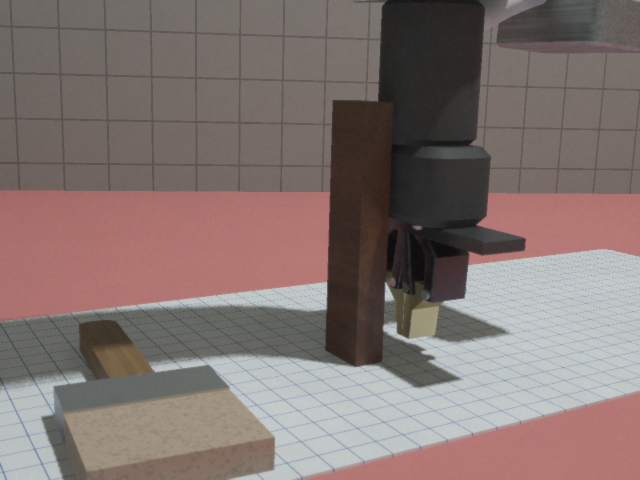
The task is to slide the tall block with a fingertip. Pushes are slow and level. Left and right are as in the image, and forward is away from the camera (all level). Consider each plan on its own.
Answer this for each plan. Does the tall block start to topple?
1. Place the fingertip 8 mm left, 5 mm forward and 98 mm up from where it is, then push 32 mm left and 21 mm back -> Yes.
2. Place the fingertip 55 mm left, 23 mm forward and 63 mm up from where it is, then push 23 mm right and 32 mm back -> Yes.
